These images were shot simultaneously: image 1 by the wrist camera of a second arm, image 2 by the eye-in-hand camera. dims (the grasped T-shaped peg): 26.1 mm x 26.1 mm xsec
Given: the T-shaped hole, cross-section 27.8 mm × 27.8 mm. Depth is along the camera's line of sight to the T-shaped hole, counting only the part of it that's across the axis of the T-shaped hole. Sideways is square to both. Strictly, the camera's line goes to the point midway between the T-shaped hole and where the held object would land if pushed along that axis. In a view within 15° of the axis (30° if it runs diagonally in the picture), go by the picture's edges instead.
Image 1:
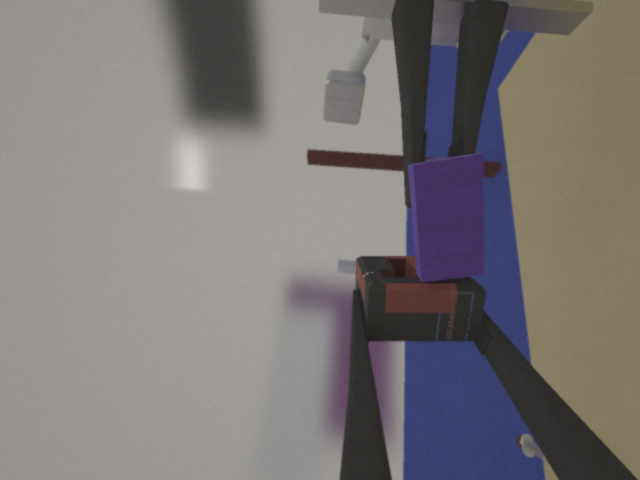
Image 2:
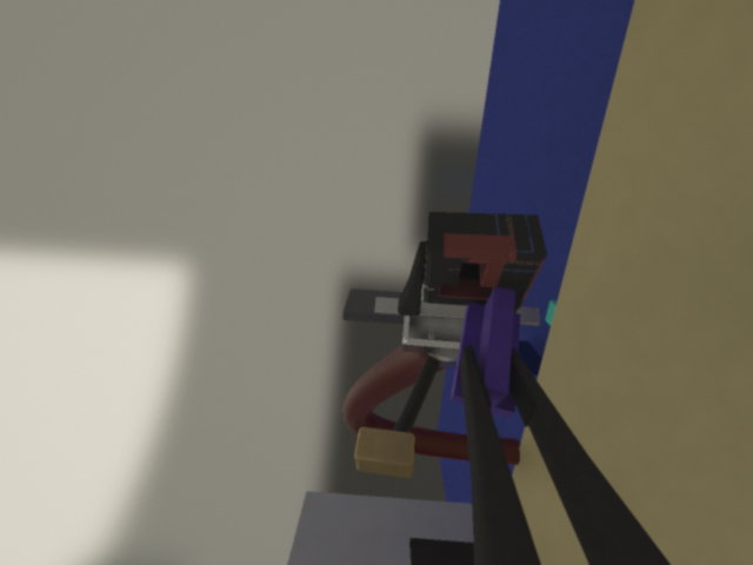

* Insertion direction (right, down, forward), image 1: [0.00, 0.96, 0.26]

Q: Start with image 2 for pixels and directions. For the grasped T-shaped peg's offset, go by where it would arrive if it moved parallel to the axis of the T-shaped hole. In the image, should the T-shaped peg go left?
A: Yes
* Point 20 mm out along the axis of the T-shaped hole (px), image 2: (472, 316)
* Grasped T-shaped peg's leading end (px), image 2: (497, 303)
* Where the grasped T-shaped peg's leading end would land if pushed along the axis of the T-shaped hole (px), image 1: (440, 274)
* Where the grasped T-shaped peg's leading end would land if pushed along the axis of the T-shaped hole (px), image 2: (496, 296)
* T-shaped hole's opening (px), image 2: (470, 281)
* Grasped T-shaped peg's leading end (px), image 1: (441, 267)
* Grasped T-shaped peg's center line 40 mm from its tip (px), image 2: (489, 377)

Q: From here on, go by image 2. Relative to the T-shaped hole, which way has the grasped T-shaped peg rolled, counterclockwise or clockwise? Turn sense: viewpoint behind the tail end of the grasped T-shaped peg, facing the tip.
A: Clockwise

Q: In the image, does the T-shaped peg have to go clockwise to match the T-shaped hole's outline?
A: No.
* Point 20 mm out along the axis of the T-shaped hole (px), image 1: (406, 229)
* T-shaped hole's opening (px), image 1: (403, 266)

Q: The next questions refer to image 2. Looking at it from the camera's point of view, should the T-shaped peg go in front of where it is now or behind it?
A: front

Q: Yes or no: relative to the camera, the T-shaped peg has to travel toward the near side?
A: Yes
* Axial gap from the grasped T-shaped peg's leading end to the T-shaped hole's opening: 3.9 mm
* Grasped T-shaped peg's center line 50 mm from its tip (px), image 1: (436, 159)

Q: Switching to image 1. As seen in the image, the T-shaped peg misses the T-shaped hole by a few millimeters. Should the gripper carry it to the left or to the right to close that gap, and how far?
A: To the left, 17.8 mm

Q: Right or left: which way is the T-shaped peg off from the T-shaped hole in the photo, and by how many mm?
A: Right, 17.8 mm

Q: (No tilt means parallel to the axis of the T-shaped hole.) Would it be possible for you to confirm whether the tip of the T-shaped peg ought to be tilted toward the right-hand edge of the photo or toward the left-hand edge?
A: It ought to be tilted toward the left-hand edge.

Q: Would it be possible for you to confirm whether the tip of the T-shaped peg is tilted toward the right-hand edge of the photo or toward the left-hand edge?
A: It is tilted toward the right-hand edge.
